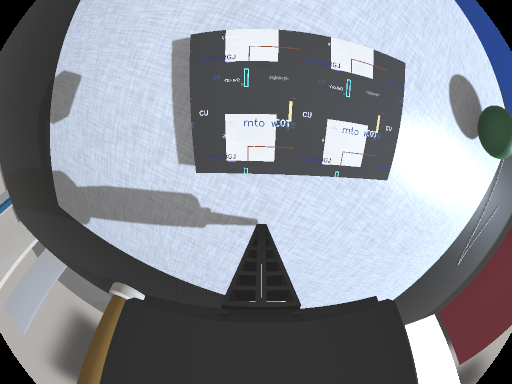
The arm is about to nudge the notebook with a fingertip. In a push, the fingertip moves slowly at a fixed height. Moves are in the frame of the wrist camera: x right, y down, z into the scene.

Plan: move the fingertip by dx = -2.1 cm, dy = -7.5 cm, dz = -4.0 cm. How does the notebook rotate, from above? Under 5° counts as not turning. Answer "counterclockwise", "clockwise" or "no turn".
clockwise
